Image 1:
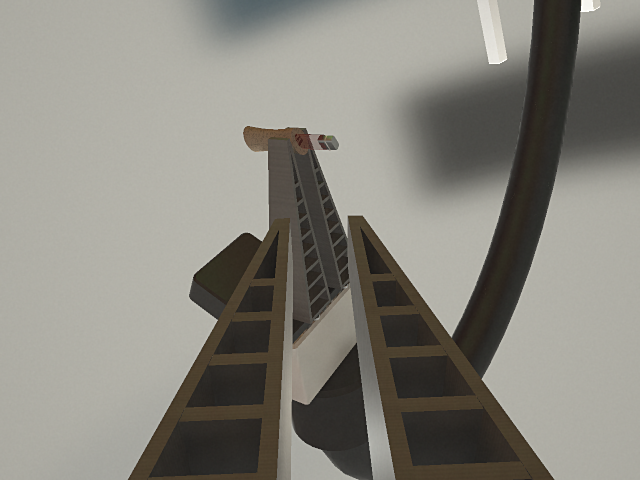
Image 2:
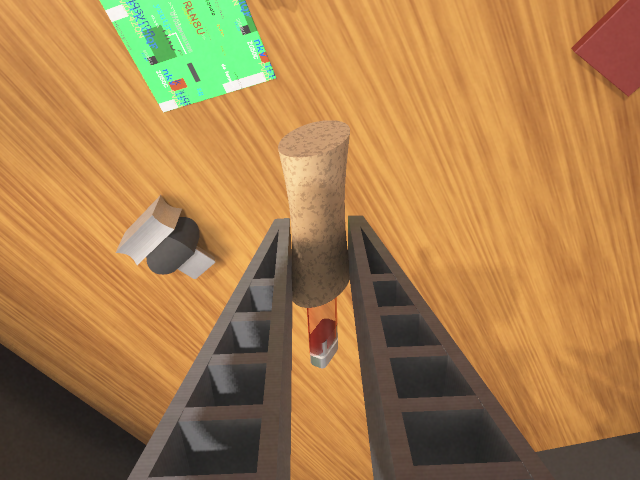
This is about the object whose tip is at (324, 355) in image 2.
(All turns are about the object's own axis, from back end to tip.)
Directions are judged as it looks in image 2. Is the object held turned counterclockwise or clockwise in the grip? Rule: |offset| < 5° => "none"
clockwise
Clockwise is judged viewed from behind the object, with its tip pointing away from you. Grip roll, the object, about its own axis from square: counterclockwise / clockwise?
clockwise
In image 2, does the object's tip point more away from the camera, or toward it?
away
